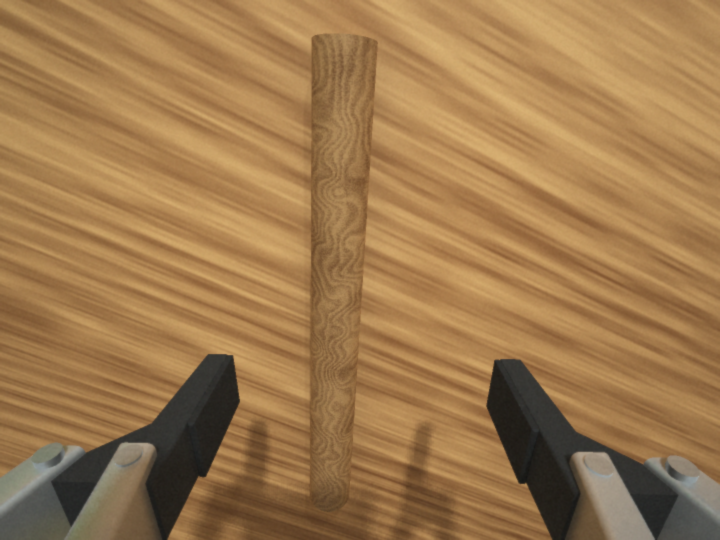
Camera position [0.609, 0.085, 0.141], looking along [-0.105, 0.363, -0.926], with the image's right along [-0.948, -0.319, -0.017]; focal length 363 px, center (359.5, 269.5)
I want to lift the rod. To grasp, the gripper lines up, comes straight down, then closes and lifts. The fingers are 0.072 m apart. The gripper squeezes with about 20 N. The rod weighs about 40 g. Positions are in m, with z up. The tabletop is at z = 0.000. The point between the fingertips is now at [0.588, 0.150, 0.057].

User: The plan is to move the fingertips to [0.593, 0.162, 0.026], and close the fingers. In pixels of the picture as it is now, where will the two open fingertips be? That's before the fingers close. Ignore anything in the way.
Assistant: [245, 344] and [436, 347]

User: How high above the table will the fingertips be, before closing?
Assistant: 0.026 m

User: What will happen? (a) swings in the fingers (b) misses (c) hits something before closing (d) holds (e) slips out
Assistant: b
